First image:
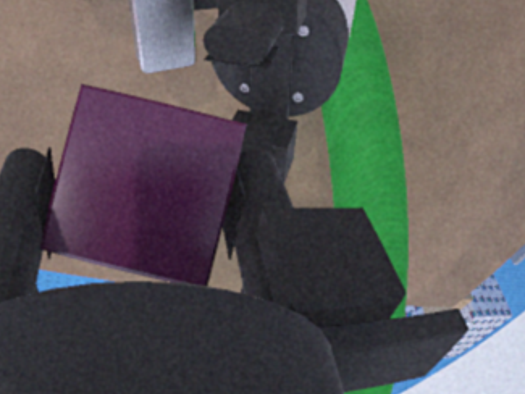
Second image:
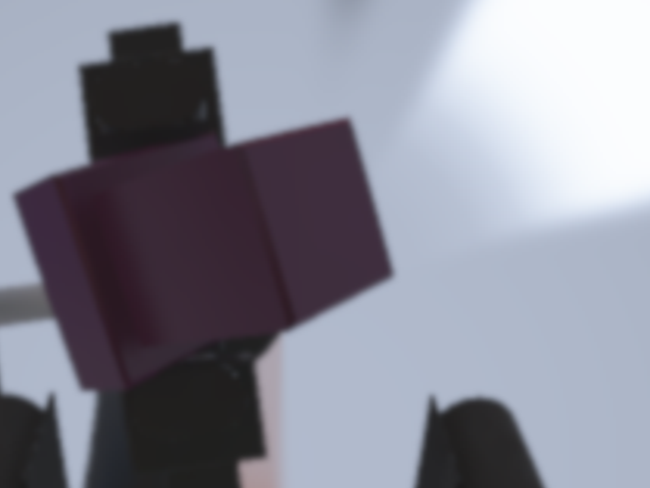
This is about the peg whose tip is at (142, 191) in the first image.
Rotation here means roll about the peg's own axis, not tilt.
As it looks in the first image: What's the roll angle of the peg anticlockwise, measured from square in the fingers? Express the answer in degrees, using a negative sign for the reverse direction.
-13

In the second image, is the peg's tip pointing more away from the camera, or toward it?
toward

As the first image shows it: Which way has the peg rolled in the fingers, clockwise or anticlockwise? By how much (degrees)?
13 deg clockwise
